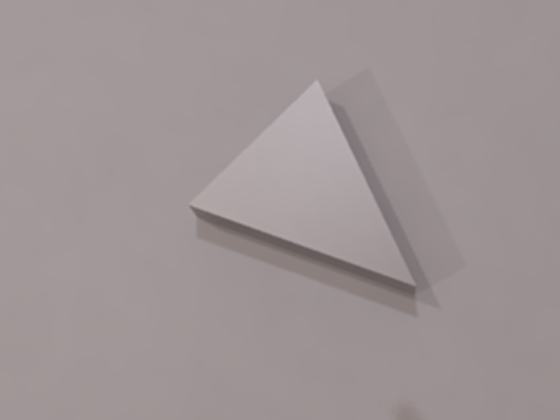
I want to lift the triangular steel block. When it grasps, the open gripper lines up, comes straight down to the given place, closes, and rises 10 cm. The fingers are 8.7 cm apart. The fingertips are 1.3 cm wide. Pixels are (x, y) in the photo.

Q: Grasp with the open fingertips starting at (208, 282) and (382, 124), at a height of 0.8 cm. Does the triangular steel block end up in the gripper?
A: Yes
